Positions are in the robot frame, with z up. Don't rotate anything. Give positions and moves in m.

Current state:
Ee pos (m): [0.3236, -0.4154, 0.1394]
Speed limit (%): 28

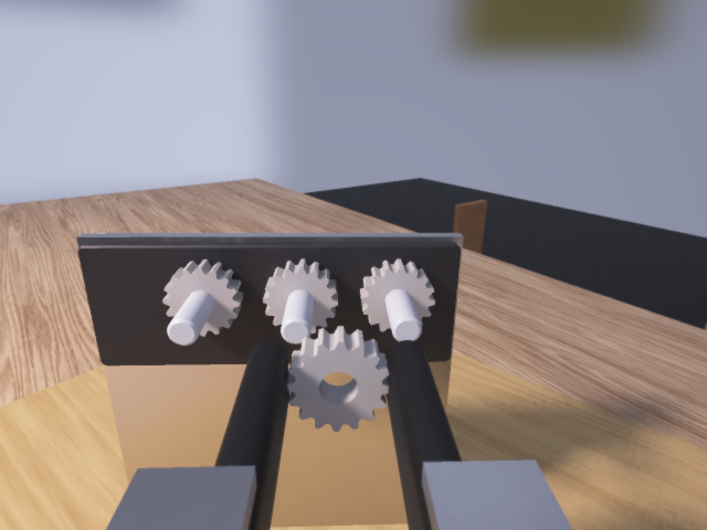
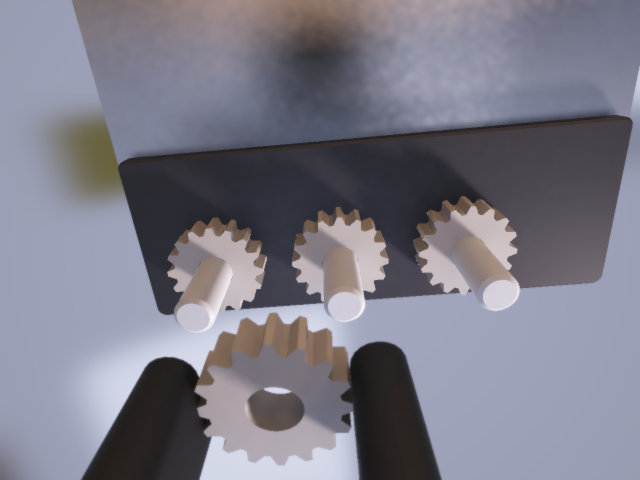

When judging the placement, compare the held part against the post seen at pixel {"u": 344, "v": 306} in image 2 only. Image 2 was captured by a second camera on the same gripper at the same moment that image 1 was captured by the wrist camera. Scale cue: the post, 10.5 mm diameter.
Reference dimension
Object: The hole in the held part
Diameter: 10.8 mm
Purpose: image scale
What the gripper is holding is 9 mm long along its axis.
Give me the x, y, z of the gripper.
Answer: [0.3236, -0.4154, 0.1394]

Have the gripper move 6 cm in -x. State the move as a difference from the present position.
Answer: [-0.0600, 0.0000, 0.0000]
